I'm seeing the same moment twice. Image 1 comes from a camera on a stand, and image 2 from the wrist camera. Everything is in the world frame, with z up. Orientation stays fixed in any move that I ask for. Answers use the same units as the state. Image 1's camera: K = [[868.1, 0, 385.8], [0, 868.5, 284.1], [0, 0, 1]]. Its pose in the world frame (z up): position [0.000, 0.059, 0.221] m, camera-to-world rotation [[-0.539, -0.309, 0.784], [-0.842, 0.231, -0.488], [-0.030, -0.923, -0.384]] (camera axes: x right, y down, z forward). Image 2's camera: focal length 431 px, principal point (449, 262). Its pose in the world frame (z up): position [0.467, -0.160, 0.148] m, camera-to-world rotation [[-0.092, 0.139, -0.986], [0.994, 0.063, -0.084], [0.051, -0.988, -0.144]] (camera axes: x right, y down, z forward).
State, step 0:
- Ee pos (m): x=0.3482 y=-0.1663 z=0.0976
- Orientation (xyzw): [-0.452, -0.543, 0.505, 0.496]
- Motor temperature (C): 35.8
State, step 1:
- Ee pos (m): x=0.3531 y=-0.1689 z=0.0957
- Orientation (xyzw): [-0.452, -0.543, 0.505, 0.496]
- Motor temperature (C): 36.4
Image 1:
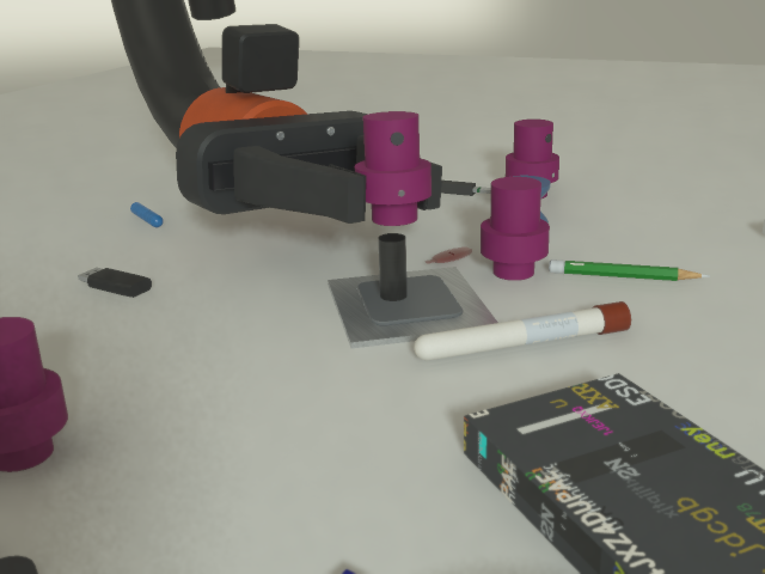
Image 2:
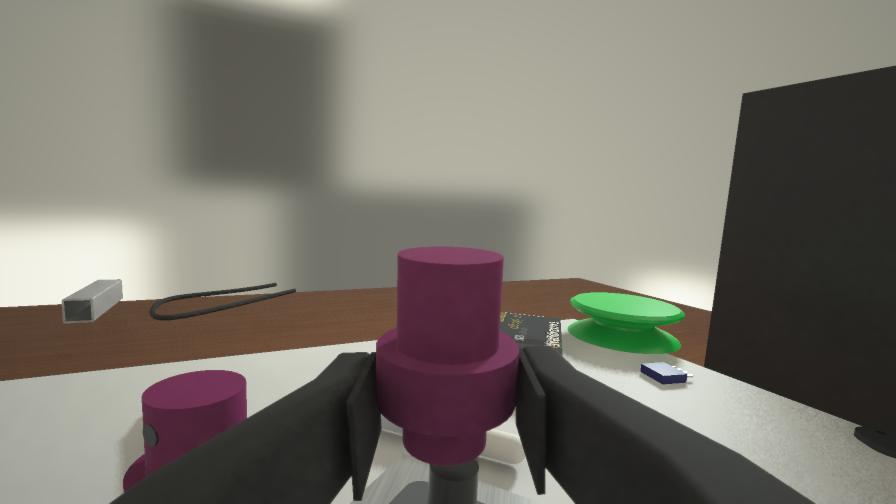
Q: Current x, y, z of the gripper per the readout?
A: x=0.3531 y=-0.1689 z=0.0957
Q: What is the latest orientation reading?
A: [-0.452, -0.543, 0.505, 0.496]
